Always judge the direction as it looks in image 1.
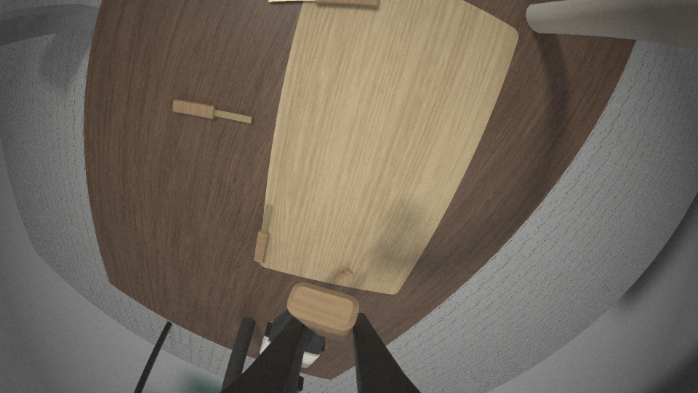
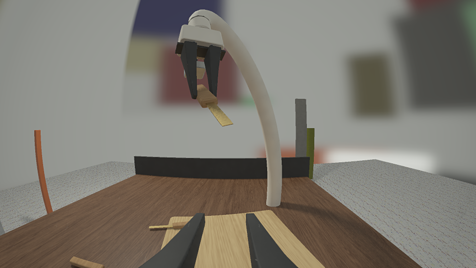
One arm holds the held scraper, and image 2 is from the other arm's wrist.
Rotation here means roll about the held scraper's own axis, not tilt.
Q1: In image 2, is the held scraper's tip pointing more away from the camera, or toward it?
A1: Toward
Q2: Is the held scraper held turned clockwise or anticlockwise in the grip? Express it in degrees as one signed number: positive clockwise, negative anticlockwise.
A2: 17
